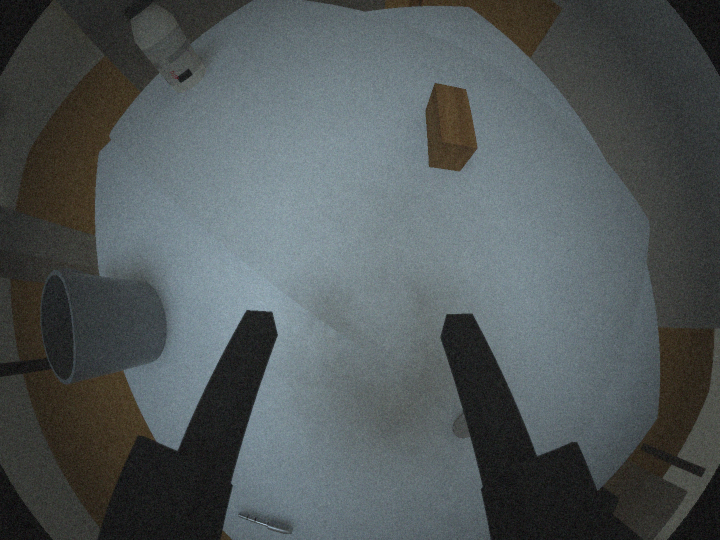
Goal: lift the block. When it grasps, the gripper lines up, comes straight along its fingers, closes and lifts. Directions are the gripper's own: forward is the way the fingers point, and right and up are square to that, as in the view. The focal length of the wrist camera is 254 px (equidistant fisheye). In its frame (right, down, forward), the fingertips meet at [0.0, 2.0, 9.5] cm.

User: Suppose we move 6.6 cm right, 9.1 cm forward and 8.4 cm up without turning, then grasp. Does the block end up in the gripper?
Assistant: No
